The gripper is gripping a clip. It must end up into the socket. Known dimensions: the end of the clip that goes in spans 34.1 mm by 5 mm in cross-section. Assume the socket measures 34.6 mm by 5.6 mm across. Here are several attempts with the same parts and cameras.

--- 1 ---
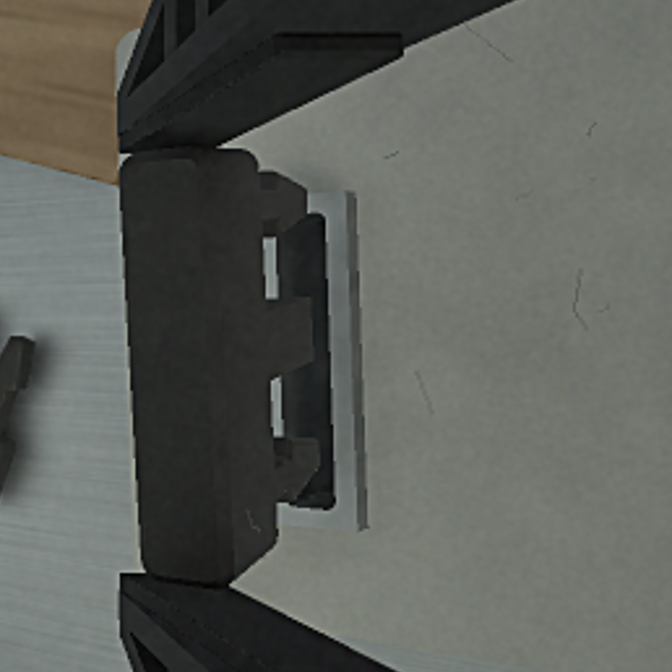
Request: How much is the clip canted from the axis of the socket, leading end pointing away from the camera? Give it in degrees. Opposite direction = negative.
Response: 4
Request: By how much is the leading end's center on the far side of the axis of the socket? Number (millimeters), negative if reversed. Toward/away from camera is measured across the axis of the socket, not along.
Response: -2.8
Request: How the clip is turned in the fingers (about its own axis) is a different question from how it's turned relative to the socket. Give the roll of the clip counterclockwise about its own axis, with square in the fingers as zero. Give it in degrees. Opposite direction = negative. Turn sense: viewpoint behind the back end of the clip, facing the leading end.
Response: 0
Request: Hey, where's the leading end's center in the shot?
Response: (288, 328)
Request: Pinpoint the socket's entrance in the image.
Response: (304, 361)

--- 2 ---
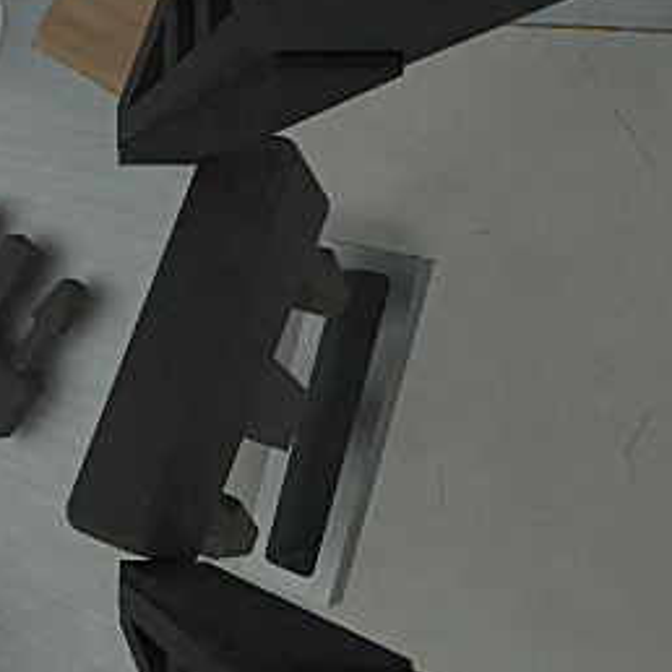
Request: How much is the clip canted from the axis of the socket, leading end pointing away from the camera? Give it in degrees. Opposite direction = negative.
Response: 15
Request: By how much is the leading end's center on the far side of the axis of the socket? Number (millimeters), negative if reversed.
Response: 2.6
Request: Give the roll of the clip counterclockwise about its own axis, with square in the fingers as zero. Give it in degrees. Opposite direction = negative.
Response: -16
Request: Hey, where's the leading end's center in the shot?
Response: (276, 416)
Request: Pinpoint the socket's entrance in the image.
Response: (325, 423)

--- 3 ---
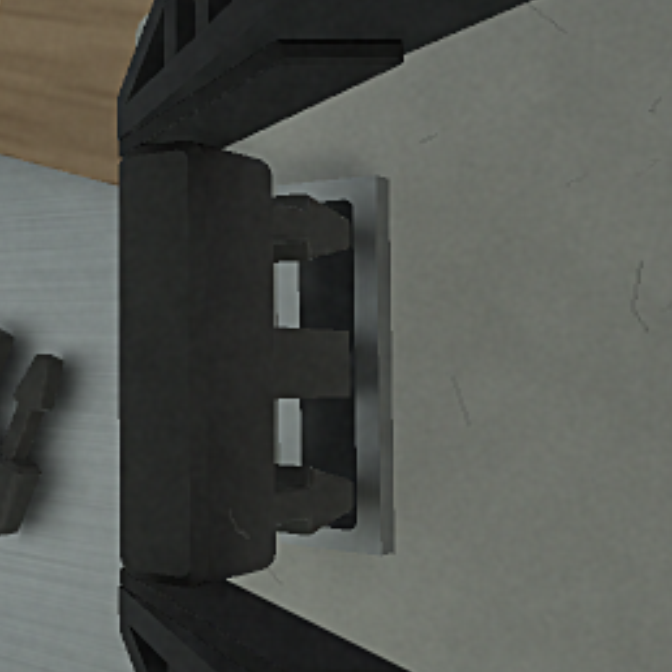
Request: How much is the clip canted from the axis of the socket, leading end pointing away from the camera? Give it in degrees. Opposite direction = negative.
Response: 0
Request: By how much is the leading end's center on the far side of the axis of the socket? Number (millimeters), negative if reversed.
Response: 0.0
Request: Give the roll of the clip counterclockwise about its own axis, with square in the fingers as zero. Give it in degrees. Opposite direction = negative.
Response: 0
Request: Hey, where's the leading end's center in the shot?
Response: (326, 363)
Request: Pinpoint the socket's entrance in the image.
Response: (326, 363)

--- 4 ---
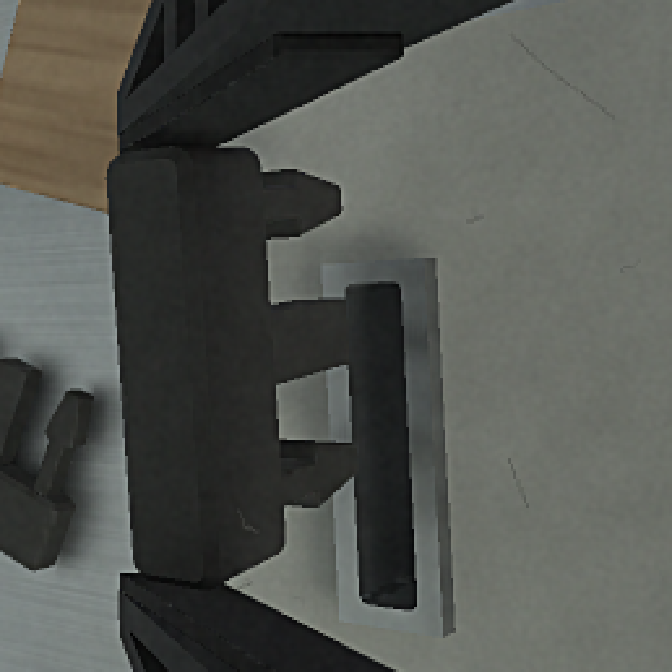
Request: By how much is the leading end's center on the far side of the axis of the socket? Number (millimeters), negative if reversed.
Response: 0.9
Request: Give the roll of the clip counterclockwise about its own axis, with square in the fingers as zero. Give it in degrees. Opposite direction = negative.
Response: 0
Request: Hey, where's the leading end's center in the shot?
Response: (324, 330)
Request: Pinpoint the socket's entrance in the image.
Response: (380, 444)

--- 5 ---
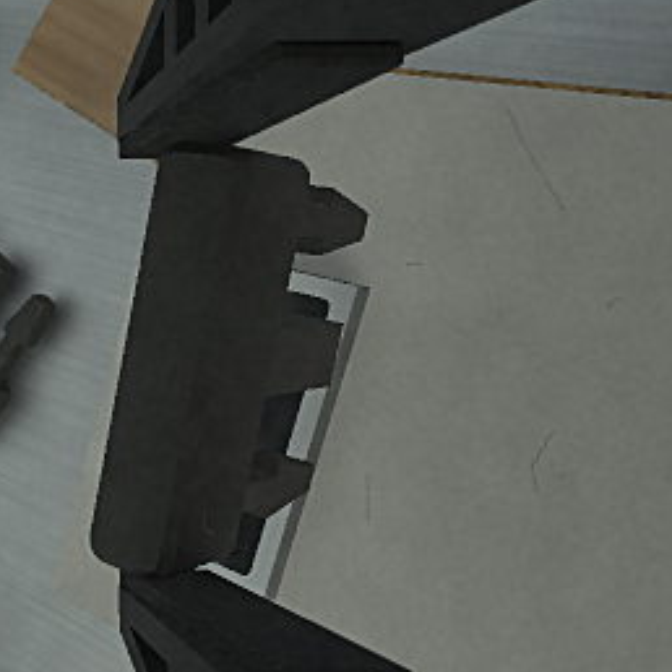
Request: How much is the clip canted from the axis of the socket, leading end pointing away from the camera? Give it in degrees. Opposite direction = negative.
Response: 3
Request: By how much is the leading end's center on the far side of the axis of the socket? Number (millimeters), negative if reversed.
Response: -10.4
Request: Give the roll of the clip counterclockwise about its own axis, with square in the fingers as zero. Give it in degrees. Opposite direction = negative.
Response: -13
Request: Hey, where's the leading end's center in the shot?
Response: (313, 349)
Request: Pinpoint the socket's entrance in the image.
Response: (266, 434)

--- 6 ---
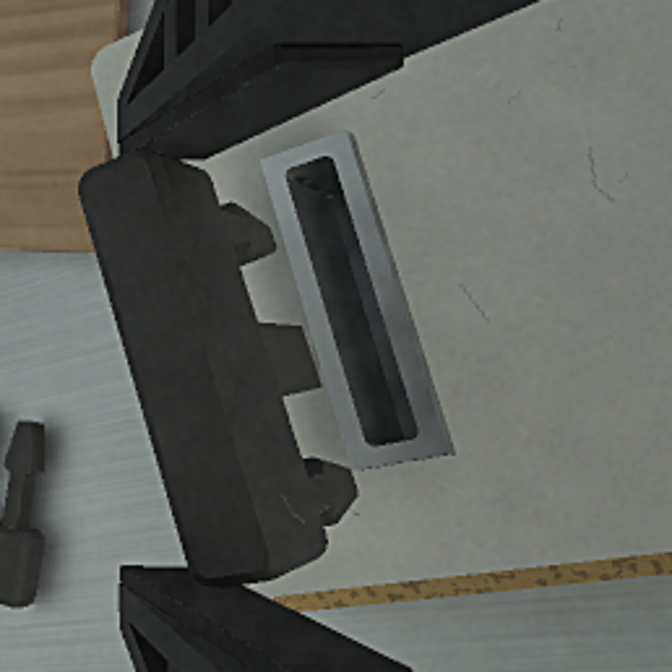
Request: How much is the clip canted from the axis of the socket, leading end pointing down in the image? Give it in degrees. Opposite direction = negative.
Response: -2
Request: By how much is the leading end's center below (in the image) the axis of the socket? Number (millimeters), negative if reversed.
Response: 8.1
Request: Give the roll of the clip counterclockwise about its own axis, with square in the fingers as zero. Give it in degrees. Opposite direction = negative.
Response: 16
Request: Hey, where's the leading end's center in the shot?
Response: (289, 362)
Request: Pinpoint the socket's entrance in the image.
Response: (349, 298)

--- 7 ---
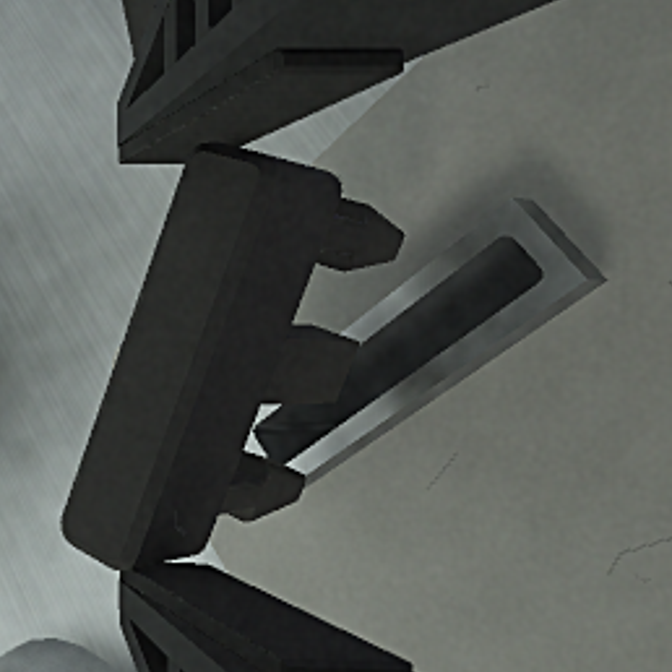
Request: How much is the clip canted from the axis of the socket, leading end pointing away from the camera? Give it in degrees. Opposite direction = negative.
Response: 12
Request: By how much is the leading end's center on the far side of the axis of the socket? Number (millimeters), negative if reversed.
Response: 4.2
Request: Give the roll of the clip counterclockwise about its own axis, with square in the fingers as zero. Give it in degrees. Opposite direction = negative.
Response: -21
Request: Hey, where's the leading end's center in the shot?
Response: (326, 363)
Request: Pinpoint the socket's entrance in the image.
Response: (381, 361)

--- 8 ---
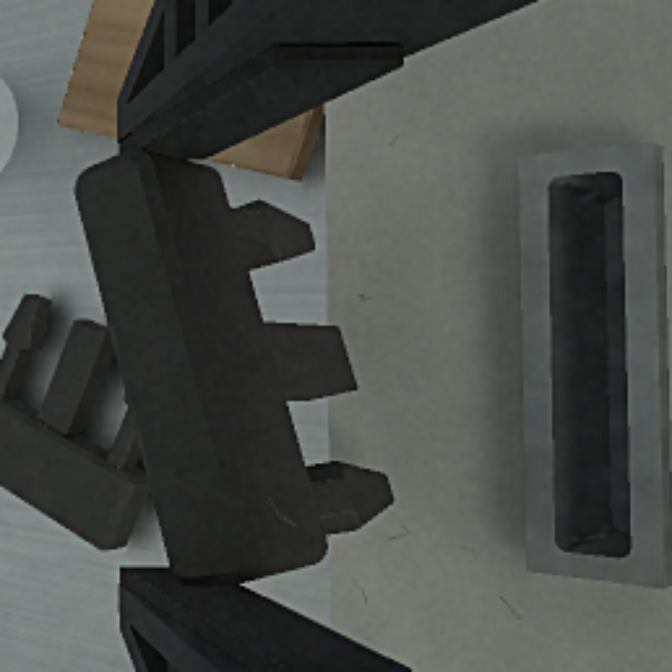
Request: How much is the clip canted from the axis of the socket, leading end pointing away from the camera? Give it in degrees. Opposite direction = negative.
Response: 0
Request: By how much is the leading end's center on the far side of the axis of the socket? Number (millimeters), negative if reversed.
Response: 22.5
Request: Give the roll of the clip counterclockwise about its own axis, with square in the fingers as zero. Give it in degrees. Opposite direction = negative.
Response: 15
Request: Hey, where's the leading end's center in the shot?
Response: (326, 363)
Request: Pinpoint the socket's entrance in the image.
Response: (588, 363)
